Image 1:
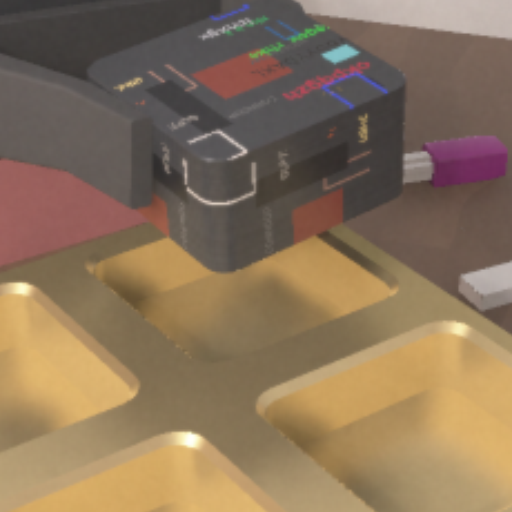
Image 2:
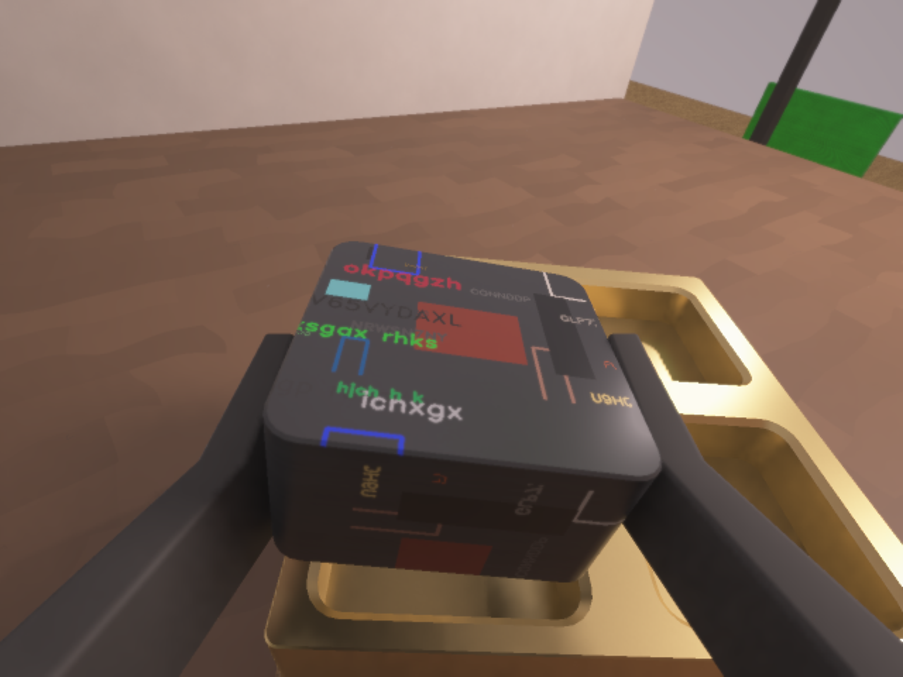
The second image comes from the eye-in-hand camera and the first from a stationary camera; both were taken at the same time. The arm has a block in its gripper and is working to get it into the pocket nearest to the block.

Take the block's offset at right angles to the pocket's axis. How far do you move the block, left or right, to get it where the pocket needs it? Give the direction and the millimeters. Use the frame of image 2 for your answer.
5 mm right

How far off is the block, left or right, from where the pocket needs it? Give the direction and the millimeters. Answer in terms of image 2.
5 mm left

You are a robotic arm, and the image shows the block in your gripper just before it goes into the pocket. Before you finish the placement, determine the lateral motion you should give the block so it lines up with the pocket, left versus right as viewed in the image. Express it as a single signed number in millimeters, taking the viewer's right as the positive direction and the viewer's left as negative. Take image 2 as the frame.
+5 mm

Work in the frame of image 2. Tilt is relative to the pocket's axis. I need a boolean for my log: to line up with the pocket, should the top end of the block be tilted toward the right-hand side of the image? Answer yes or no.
no

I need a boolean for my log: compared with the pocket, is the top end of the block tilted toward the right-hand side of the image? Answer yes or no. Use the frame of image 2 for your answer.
yes

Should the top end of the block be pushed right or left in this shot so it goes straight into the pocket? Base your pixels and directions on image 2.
Left.

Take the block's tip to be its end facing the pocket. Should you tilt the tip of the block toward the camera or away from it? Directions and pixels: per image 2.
away

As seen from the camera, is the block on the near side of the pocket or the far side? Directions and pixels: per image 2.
near

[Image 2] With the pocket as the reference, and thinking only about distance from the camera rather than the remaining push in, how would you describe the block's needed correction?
Further from the camera
